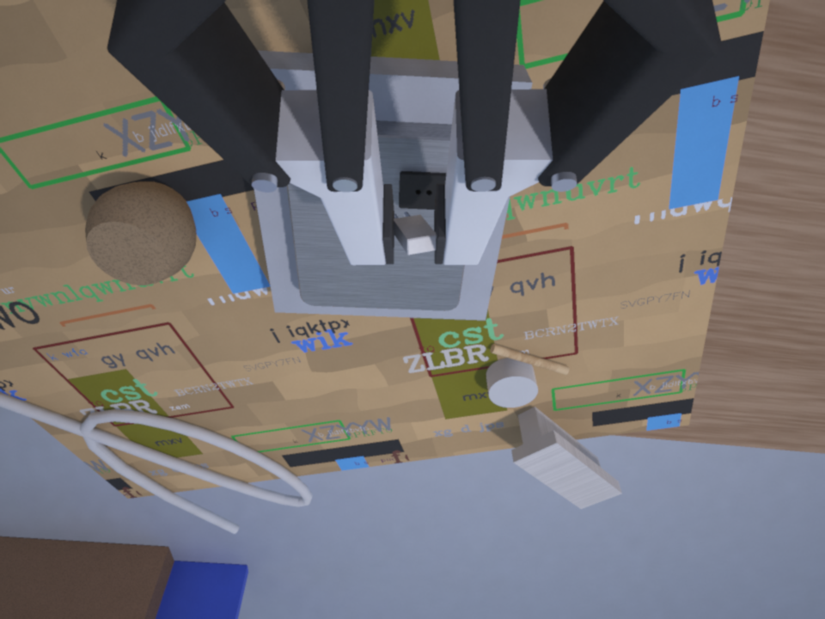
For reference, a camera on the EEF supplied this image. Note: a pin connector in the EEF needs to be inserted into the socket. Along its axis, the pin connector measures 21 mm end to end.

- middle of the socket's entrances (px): (423, 192)
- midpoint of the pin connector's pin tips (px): (400, 214)
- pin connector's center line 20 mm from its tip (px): (421, 244)
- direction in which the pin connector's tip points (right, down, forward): [-0.30, -0.53, 0.80]
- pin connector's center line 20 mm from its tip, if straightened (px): (398, 255)
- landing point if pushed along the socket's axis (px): (401, 177)
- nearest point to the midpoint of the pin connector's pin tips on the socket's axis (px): (424, 230)
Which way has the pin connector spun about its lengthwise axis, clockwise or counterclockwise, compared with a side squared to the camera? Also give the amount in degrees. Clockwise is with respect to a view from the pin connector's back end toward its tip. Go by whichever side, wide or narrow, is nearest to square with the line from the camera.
clockwise, 31°
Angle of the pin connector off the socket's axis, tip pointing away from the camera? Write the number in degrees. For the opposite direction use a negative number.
9
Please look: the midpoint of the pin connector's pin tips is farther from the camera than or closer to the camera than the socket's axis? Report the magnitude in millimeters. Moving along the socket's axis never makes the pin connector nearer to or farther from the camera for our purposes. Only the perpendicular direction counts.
closer, 5.3 mm
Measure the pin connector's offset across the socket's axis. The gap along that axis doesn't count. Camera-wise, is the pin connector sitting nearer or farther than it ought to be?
nearer
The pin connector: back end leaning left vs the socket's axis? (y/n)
no
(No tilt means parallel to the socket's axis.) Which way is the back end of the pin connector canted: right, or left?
It's canted right.
